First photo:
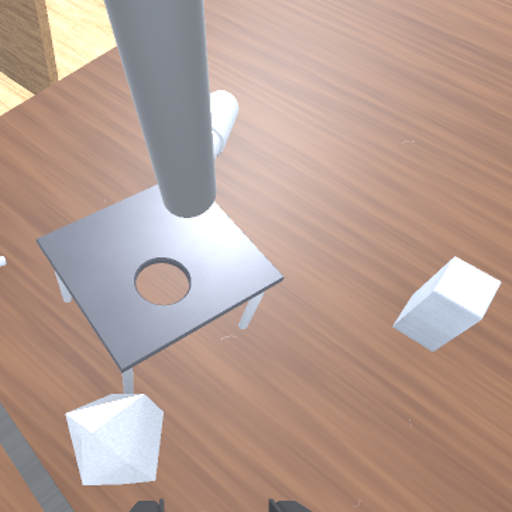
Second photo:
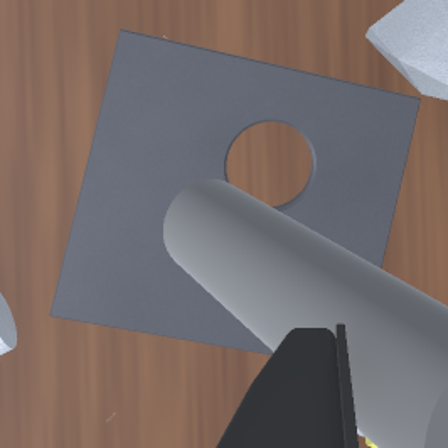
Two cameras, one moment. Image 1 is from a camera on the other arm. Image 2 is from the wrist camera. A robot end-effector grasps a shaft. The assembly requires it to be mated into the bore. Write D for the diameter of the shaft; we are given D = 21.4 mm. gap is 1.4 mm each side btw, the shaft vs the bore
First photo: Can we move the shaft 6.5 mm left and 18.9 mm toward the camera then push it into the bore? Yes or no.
No. Tilt the shaft's tail end 11 deg right and 14 deg away from the camera, pivoting on its leading end. Then make that move, and slide it straight in.
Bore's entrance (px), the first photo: [162, 280]
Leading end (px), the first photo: [189, 193]
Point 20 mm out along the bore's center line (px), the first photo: [165, 253]
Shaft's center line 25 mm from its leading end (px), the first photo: [181, 151]
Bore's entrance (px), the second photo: [270, 166]
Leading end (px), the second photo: [207, 225]
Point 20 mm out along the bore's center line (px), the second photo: [280, 182]
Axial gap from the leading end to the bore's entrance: 34.9 mm
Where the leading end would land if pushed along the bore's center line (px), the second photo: [201, 190]
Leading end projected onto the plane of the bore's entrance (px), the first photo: [180, 248]
